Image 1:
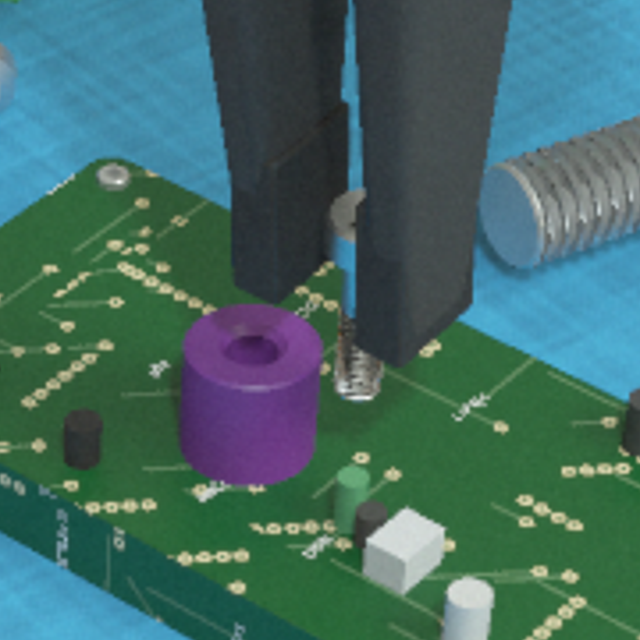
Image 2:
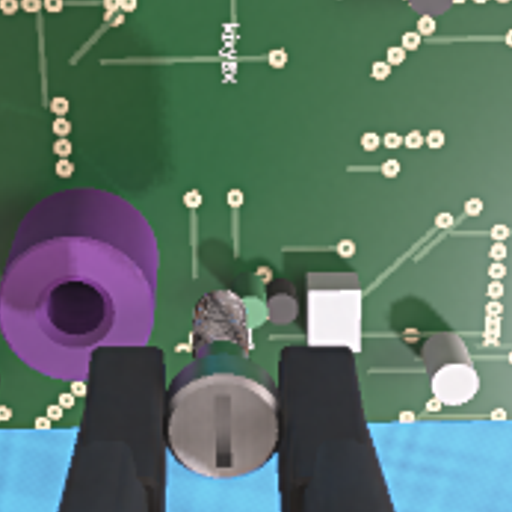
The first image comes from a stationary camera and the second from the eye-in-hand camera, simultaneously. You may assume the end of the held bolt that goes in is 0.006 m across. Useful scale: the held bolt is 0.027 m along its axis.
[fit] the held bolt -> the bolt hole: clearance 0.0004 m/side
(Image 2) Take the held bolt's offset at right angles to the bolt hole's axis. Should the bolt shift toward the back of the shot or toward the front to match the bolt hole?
Toward the back
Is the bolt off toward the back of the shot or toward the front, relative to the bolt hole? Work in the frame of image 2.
Toward the front
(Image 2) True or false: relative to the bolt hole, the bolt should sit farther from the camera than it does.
True
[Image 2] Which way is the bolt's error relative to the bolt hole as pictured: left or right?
Right
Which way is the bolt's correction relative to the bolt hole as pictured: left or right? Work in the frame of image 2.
Left
